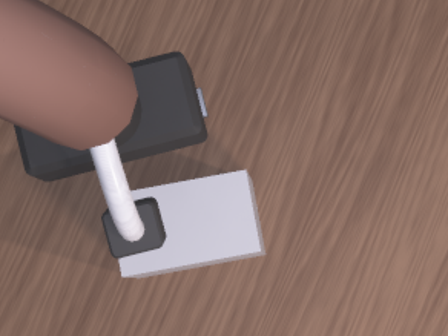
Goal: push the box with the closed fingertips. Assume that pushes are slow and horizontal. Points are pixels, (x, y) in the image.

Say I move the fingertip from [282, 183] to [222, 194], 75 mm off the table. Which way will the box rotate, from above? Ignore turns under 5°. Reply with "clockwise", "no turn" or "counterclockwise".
counterclockwise
